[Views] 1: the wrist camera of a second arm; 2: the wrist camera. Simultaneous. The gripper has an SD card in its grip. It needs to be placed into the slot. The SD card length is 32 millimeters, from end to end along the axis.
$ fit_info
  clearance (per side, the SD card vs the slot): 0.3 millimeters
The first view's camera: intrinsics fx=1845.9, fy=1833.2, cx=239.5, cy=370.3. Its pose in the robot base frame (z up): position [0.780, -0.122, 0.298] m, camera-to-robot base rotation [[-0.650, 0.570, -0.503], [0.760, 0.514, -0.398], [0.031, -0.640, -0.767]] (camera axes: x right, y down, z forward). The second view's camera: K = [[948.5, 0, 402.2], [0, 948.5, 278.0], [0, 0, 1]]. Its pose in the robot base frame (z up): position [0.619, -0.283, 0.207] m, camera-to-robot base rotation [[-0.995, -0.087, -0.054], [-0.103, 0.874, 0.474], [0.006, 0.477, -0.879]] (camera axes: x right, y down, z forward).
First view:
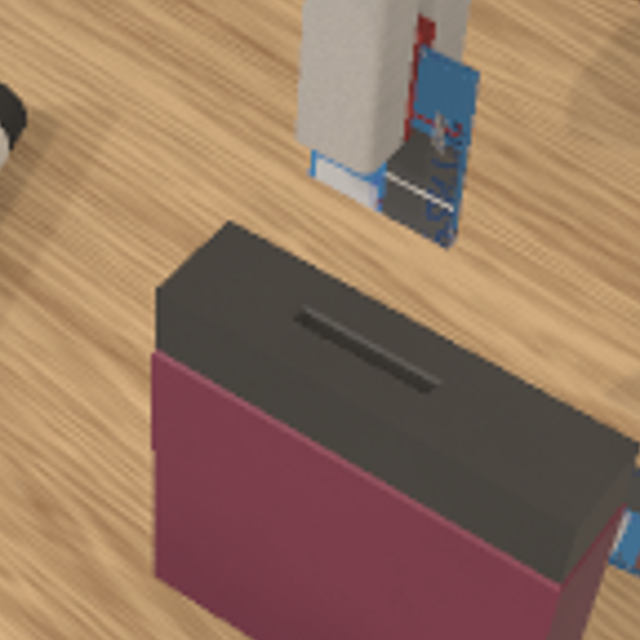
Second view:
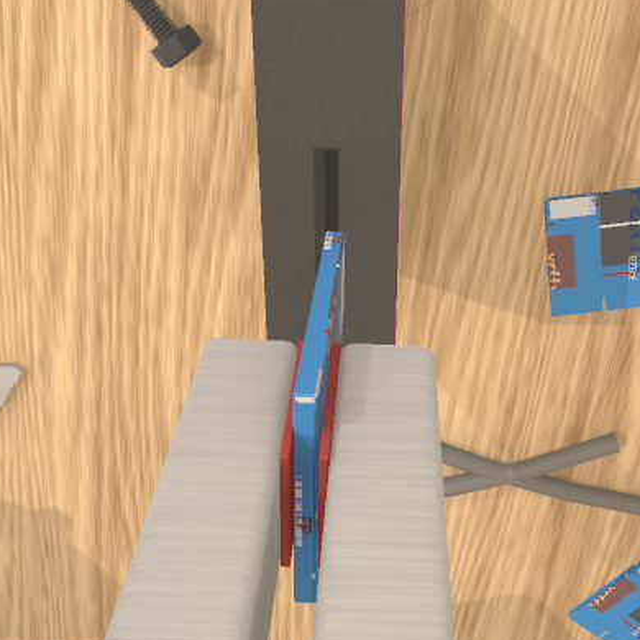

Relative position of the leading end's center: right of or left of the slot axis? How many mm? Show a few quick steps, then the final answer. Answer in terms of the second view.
Leading end at [334, 323], slot at [328, 231]
Gap along the axis ≈ 28.0 mm
Pushed straight in, it lands at [345, 222]
Its miss has a component of 15.6 px right
Scale that way ≈ 6.92 px/mm
Offset = 15.6 / 6.92 = 2.3 mm
Final answer: 2.3 mm right

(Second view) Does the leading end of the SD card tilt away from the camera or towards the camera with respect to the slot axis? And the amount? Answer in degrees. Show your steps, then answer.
If it were straight, the SD card would be seen about 31° from end-on
It's seen about 31° from end-on
Its back end leans 31 - 31 = 0°
Final answer: 0°

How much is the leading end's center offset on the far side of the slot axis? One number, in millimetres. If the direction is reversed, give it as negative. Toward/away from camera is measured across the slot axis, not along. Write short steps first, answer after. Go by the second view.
The second view: leading end at [334, 323], slot at [328, 231]
The first view: leading end at [381, 208], slot at [364, 350]
Let g be the gap along the axis, d the offset away from the second view's camera, and s the offset to the right in the second view
s ≈ 2.2 mm
In the second view it looks 10.6 mm out along the axis: 0.44 g + 0.9 d - 0.02 s = 10.6
In the first view it looks 20.5 mm out along the axis: 0.65 g - 0.43 d + 0.62 s = 20.5
Solving: g = 28.2 mm, d = -1.9 mm
Final answer: -1.9

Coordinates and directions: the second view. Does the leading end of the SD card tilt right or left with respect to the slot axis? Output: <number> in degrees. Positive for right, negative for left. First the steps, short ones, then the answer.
Leading end at [334, 323]
30 mm back along its center line: [307, 491]
If it were straight, that would be at [315, 494]
The difference has a component of 8.1 px left
At about 11.06 px/mm, that's 8.1 / 11.06 = 0.7 mm
Its back end leans asin(0.7 / 30) = 1° that way, so its leading end points right
Final answer: 1

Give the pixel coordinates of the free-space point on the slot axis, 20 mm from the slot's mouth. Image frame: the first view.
[376, 261]

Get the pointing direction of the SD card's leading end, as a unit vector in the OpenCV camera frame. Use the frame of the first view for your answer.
[-0.01, 0.63, 0.78]

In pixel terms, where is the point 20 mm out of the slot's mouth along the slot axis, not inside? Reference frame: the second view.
[318, 300]

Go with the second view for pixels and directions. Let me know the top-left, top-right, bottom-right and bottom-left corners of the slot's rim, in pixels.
[317, 151], [337, 151], [338, 305], [320, 304]

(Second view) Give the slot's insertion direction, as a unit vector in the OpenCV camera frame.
[-0.01, -0.48, 0.88]

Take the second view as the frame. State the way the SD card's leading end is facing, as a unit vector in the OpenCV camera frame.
[0.02, -0.47, 0.88]

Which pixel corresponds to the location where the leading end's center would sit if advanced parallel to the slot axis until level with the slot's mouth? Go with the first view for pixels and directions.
[365, 336]
